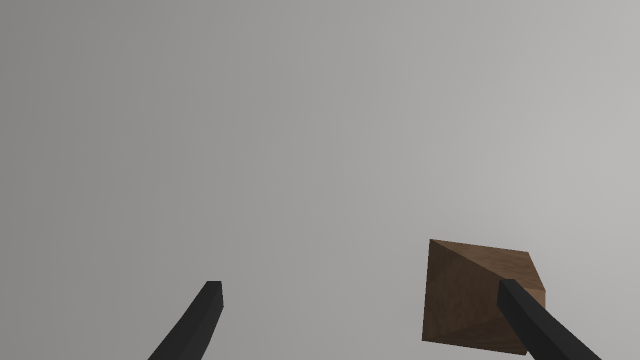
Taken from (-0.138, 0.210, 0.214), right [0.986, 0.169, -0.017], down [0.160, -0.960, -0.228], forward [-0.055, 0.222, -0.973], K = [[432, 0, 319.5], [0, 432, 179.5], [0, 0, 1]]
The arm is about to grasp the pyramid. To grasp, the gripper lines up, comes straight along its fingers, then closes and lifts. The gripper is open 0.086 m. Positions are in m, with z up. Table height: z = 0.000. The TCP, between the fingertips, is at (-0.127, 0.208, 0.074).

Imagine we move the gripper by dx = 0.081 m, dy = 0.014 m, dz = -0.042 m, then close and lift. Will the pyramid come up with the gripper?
Yes.
